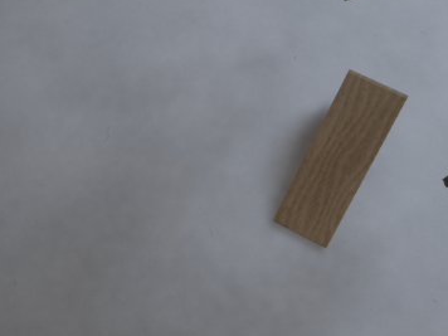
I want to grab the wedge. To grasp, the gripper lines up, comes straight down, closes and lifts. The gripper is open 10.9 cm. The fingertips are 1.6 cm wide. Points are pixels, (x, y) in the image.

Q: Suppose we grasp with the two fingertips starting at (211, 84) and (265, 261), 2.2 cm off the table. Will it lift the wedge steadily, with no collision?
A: No.
